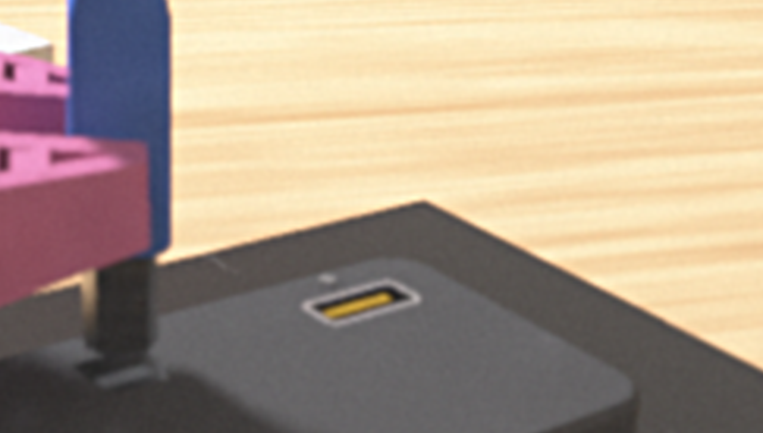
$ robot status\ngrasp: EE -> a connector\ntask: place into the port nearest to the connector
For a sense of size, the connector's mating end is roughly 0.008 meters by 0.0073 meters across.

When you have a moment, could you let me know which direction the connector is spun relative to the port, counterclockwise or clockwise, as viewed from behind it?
Clockwise
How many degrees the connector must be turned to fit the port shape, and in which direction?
28.6° counterclockwise
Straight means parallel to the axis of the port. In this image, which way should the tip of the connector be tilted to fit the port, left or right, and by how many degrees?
Left, 1.6 degrees
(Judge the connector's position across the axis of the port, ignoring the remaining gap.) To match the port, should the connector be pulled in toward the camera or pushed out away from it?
Pulled in
